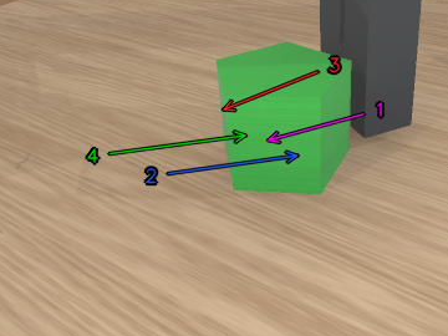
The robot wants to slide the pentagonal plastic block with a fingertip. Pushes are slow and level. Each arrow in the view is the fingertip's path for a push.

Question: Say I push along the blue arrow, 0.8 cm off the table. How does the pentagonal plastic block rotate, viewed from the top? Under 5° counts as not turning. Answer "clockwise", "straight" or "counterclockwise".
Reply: counterclockwise
